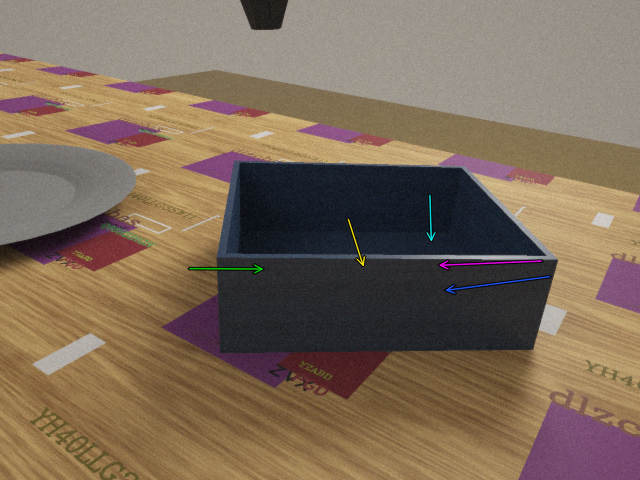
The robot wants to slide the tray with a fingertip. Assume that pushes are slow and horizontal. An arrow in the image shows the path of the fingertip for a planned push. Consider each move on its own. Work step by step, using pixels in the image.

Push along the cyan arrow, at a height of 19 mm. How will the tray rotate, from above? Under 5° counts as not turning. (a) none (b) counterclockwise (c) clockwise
Center of mass: (363, 255)
Path: (429, 195) to (431, 240)
Looking along the push, its line passes 43 mm left of the center of mass.
Pushing on the left turns it clockwise.
Answer: c

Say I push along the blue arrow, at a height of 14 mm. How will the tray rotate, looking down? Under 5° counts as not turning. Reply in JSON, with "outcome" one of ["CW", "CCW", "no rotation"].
Center of mass: (363, 255)
Path: (549, 276) to (446, 290)
Looking along the push, its line passes 42 mm left of the center of mass.
Pushing on the left turns it clockwise.
Answer: {"outcome": "CW"}
